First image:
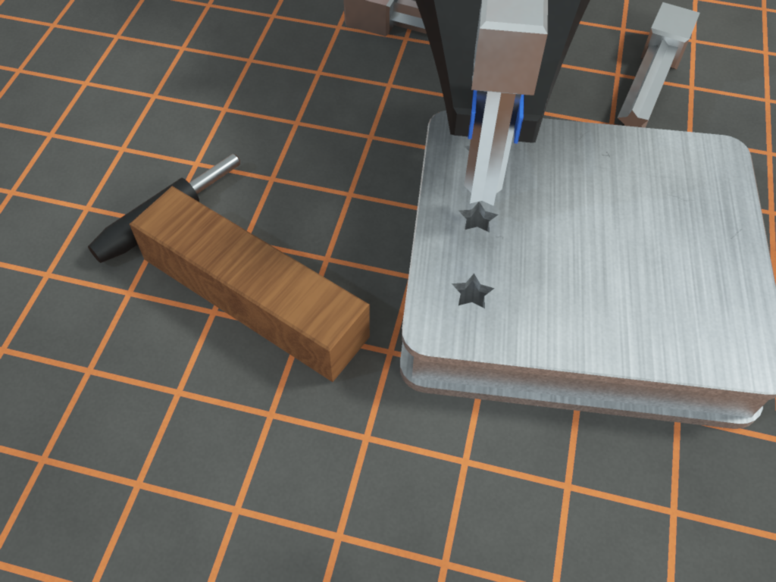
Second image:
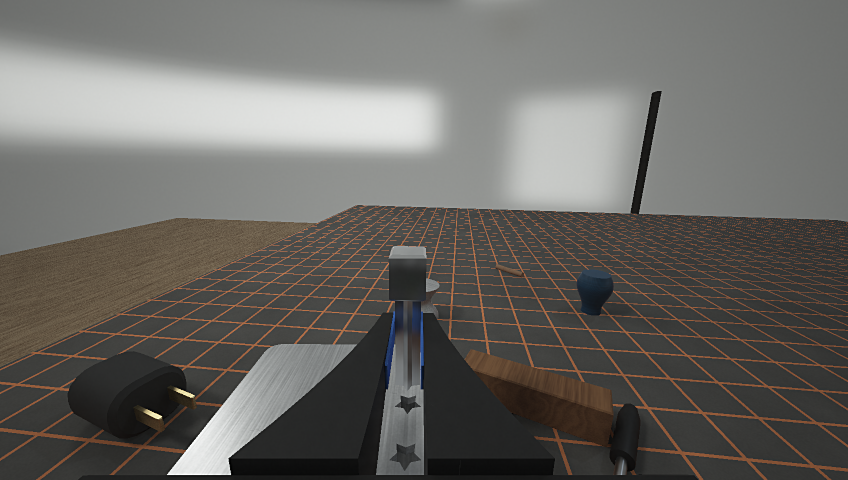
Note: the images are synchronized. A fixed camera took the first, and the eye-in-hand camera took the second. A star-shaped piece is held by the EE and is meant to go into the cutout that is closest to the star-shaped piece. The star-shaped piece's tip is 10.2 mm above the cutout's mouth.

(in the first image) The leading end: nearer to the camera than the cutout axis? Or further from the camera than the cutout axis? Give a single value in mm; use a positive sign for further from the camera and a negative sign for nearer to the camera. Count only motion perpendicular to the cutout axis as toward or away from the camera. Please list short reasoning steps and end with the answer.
The first image: leading end at [482, 192], cutout at [477, 217]
The second image: leading end at [407, 382], cutout at [407, 403]
Let g be the gap along the axis, d the offset away from the first image's camera, and s the offset to the right in the first image
s ≈ 0.0 mm
In the first image it looks 6.5 mm out along the axis: 0.63 g + 0.77 d = 6.5
In the second image it looks 7.6 mm out along the axis: 0.75 g - 0.66 d + 0.08 s = 7.6
Solving: g = 10.2 mm, d = 0.1 mm
Answer: 0.1
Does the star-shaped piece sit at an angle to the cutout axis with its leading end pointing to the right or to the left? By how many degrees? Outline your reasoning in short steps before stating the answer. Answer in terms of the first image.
Leading end at [482, 192]
50 mm back along its center line: [511, 27]
If it were straight, that would be at [511, 27]
The difference has a component of 0.3 px to the left
At about 5.08 px/mm, that's 0.3 / 5.08 = 0.1 mm
Its back end leans asin(0.1 / 50) = 0° that way
Answer: 0°
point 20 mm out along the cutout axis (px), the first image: [487, 165]
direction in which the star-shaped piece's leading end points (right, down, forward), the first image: [-0.01, 0.56, 0.83]
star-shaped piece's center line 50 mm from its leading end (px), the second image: [408, 263]
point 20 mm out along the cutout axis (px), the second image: [408, 360]
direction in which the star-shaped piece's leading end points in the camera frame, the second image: [-0.02, 0.97, 0.25]
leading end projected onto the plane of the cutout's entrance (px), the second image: [407, 403]
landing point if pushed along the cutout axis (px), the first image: [478, 217]
